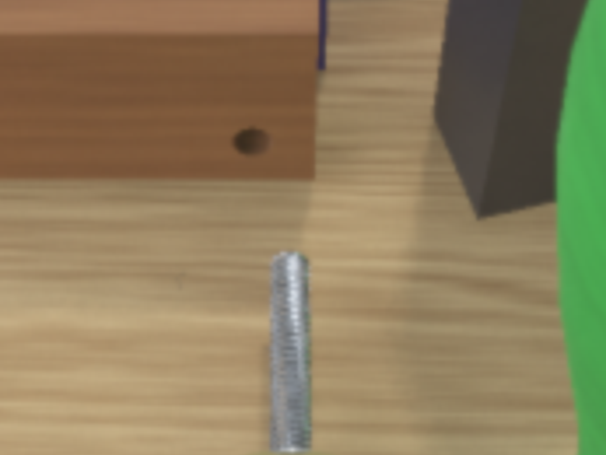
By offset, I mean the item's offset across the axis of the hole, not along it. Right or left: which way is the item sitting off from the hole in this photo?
right
